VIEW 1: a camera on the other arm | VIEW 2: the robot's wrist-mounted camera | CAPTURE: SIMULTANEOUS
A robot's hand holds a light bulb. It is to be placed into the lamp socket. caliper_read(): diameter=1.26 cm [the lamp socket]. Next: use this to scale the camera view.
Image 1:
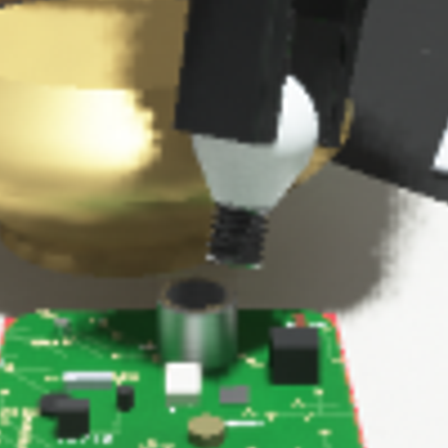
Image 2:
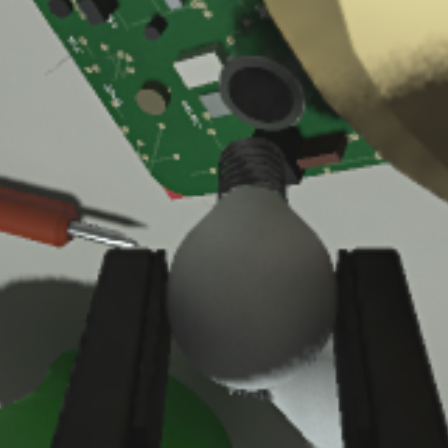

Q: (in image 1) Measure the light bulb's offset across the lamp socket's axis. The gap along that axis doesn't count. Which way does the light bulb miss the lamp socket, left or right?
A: right
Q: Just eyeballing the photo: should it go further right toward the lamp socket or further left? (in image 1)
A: It should go further left.
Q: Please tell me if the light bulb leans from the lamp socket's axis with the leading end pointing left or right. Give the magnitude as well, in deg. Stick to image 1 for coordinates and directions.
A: Left, 8°
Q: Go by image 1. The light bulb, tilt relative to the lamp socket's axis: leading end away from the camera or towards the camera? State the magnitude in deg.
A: Towards, 18°
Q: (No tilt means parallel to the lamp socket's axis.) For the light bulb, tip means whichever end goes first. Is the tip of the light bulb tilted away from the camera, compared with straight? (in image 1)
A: No
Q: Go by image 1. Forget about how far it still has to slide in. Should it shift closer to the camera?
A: No
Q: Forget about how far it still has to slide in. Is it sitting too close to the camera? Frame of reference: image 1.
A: Yes
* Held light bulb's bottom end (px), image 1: (233, 262)
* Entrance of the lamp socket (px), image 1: (197, 294)
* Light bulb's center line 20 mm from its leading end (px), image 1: (248, 164)
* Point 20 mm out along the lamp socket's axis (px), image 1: (197, 205)
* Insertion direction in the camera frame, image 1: [-0.02, 0.92, 0.39]
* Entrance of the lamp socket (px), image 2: (260, 95)
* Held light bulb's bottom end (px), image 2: (252, 160)
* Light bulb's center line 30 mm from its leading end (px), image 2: (252, 310)
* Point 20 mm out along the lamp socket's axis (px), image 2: (220, 172)
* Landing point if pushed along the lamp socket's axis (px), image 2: (267, 128)
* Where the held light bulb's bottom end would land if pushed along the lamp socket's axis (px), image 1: (232, 299)
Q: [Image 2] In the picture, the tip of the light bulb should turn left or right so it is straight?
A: right
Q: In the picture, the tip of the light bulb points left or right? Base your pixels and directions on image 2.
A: left
